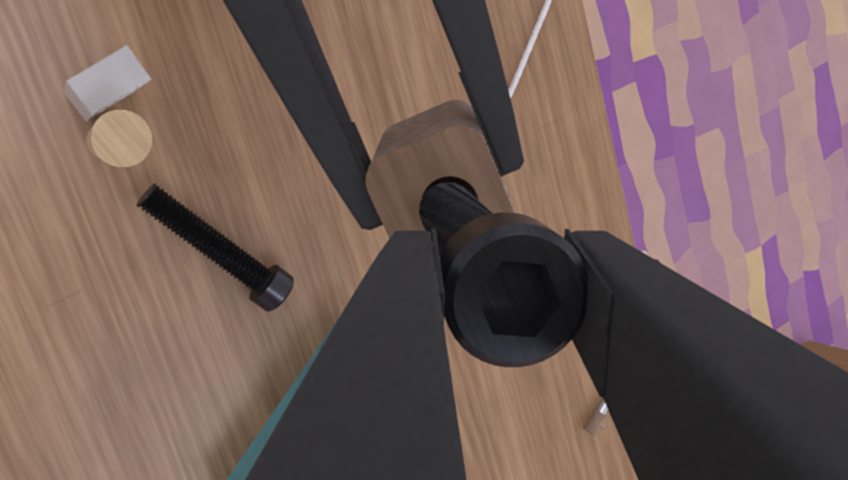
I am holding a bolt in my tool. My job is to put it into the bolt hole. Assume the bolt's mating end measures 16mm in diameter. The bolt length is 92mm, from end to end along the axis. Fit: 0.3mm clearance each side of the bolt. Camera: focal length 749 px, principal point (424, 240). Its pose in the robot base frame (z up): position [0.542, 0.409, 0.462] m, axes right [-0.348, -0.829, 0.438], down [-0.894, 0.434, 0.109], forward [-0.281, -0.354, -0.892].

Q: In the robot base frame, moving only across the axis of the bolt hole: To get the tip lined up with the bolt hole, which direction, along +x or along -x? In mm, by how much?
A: 0.4 mm +x

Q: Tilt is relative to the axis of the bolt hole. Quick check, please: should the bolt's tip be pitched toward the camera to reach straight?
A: Yes

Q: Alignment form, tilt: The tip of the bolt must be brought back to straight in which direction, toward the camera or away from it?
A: The tip must be brought back 6° toward the camera.

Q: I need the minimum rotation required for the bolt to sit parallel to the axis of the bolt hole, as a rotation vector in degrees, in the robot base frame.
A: [-9, -3, 2]

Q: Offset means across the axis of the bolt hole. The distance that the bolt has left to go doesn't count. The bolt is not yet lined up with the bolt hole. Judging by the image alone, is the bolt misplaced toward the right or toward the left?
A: Toward the left

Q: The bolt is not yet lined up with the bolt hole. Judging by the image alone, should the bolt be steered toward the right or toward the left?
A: Toward the right

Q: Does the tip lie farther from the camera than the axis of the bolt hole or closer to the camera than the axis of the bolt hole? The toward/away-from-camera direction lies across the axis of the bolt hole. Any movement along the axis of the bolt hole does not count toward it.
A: Farther

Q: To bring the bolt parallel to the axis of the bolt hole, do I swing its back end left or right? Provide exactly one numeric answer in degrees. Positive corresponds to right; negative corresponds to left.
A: -7

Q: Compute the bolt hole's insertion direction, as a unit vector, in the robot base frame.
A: [0.00, -0.49, -0.87]

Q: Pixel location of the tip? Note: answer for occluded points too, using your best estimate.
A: (446, 209)

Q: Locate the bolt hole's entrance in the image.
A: (449, 204)

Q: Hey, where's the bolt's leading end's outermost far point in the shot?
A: (447, 234)

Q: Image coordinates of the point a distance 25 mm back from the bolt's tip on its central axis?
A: (458, 225)

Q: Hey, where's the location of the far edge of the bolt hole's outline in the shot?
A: (450, 232)

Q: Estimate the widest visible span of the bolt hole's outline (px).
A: 58

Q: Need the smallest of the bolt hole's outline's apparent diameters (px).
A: 56

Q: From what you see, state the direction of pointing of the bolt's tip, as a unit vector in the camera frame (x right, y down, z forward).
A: [-0.10, -0.20, 0.97]

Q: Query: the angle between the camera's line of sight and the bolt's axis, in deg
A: 12

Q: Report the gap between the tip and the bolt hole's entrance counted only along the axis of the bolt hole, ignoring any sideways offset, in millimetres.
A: 2.4

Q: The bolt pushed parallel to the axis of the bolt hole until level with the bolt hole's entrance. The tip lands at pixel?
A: (445, 207)

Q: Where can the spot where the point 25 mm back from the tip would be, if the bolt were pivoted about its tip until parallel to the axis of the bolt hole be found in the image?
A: (446, 236)
